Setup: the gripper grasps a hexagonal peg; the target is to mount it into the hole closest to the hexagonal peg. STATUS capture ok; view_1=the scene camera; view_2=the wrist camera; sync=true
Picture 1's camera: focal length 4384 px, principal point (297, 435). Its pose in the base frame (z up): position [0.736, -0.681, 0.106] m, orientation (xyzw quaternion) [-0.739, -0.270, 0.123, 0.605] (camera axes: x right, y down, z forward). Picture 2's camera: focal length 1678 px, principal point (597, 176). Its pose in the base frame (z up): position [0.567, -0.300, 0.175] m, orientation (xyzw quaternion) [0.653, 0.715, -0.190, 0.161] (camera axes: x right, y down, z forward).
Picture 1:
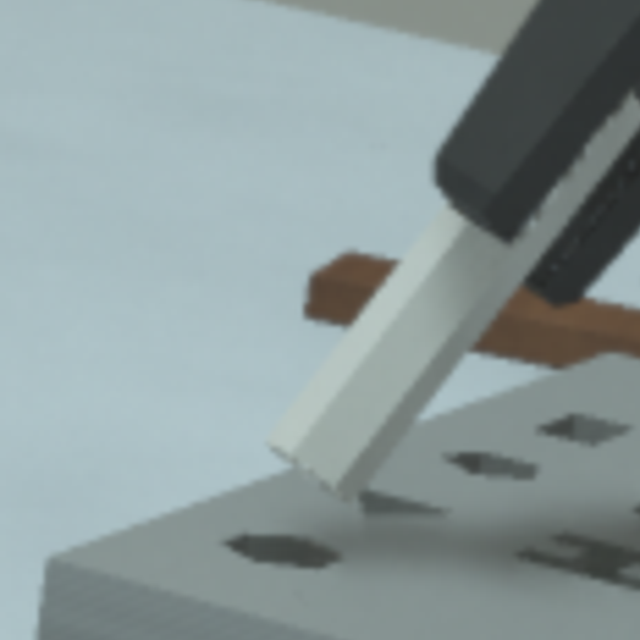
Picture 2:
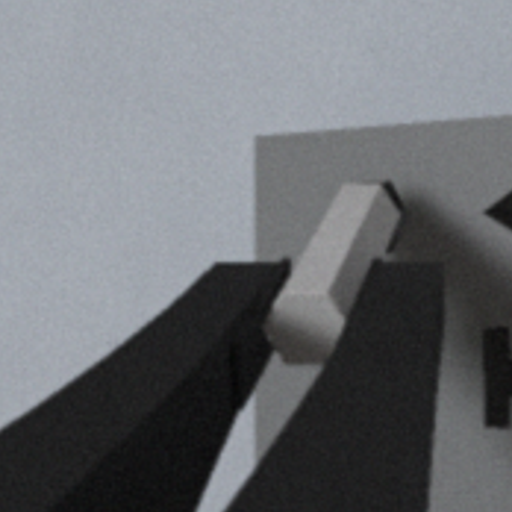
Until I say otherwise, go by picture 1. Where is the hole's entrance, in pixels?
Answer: (282, 549)
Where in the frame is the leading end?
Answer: (306, 474)
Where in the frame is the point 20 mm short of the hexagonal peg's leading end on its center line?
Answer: (468, 262)
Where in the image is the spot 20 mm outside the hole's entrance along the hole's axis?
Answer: (321, 289)
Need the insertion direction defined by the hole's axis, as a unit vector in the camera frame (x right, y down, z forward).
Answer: [-0.14, 0.96, 0.24]
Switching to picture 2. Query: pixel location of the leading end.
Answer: (363, 214)
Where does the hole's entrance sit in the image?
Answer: (374, 218)
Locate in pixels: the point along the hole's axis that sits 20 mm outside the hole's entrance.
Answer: (258, 210)
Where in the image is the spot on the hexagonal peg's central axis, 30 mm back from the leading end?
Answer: (319, 302)
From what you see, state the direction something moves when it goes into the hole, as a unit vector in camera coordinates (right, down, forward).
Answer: [0.48, 0.06, 0.88]
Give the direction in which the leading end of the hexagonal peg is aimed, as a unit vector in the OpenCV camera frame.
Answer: [0.00, -0.25, 0.97]
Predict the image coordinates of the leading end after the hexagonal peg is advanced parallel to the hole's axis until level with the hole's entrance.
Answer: (392, 216)
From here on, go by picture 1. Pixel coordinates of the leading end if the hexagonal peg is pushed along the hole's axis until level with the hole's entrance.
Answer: (296, 543)
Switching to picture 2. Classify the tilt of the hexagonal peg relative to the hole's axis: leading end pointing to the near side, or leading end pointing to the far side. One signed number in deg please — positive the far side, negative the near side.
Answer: 30
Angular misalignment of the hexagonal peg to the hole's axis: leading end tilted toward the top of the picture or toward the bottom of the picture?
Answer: up
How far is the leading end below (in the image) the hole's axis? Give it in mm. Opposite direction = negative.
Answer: -0.3
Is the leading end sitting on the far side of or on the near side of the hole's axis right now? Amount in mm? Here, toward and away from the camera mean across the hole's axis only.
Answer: near side, 2.5 mm
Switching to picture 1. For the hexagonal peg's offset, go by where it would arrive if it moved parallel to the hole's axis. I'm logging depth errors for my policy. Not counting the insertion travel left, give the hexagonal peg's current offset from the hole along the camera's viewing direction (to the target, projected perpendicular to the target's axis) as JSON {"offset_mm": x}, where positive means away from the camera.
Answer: {"offset_mm": 2.3}
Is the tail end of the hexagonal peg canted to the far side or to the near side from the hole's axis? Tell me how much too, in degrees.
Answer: far side, 18°
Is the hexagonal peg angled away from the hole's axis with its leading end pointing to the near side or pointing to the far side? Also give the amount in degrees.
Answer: near side, 18°
